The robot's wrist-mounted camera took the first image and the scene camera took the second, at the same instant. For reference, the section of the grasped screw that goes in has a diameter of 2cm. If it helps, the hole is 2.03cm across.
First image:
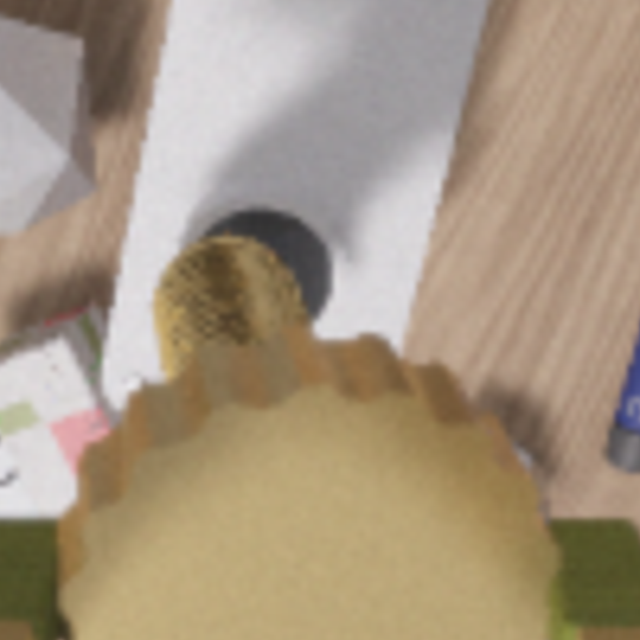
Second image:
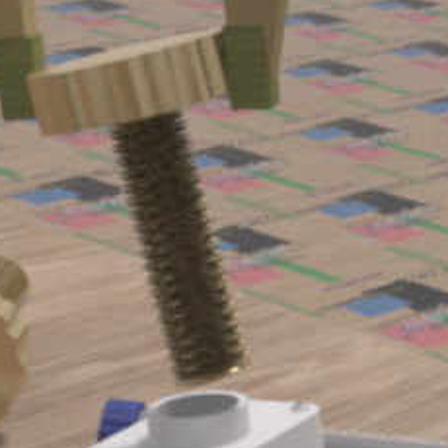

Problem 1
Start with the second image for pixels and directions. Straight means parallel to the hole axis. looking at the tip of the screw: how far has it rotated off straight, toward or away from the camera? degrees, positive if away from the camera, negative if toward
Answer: -3°

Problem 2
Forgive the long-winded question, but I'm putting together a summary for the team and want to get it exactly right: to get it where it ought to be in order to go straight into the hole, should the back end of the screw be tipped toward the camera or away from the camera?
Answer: Toward

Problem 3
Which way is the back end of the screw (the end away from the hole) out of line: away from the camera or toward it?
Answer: Away from the camera

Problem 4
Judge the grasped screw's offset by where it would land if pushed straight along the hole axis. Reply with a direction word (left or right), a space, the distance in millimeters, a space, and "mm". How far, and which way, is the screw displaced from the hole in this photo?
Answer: right 5 mm

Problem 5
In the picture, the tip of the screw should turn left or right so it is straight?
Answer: left

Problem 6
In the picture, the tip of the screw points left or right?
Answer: right

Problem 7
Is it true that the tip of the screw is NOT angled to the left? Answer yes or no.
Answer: yes
